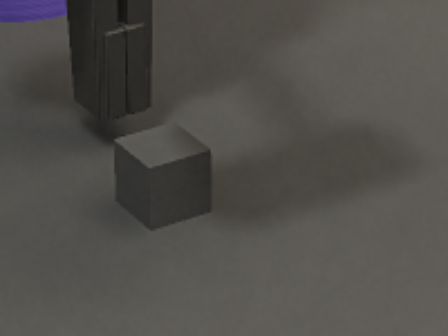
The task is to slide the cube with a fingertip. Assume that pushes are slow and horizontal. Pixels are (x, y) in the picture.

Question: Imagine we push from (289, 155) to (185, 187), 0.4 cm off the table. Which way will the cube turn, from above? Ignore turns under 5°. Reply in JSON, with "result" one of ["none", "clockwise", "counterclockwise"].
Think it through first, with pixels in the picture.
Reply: In the picture, it goes mostly left.
The center of mass is at (162, 175). Projected to the push's height, it's at (163, 194).
The push's line passes through the center of mass.
Pushing left, through the center of mass, slides it with almost no turn.
Answer: {"result": "none"}
